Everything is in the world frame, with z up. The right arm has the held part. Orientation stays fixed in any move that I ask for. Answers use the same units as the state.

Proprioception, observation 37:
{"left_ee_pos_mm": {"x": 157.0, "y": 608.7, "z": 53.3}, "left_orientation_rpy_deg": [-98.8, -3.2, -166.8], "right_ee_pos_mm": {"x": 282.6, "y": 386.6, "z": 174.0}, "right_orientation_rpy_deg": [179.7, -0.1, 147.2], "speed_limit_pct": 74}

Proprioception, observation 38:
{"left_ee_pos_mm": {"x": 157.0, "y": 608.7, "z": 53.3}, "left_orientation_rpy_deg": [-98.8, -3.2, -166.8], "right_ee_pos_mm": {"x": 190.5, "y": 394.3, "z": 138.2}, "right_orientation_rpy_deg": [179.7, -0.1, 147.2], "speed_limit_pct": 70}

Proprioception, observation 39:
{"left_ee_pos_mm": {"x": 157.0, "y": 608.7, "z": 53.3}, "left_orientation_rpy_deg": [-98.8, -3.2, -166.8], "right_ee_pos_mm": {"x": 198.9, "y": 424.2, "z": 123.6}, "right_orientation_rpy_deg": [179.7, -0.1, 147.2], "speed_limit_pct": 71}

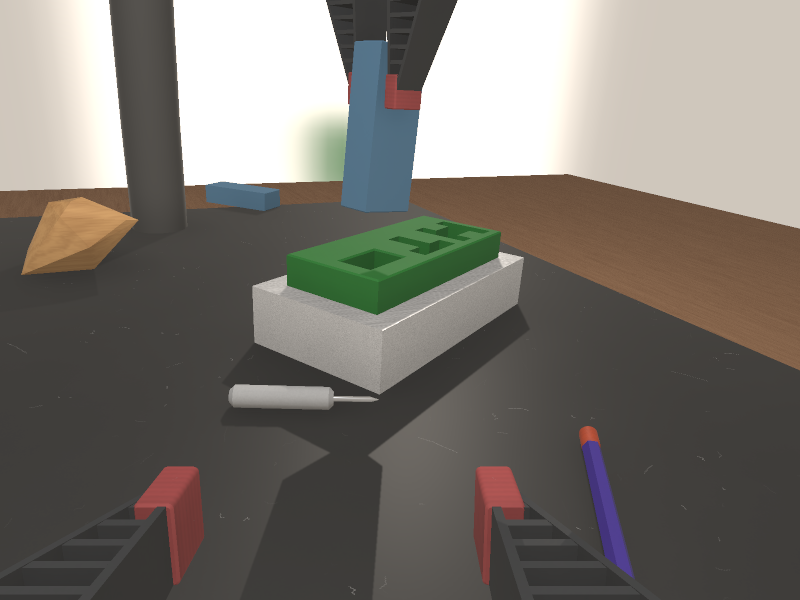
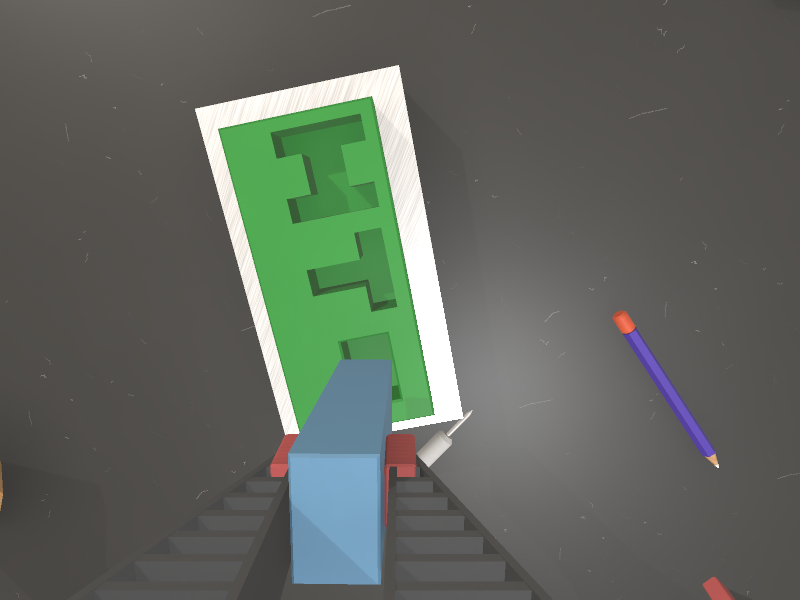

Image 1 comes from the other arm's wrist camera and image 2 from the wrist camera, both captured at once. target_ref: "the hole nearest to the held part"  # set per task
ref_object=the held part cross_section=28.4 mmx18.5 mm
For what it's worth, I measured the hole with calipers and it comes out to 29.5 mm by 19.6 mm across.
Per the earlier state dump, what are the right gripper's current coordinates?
{"x": 198.9, "y": 424.2, "z": 123.6}
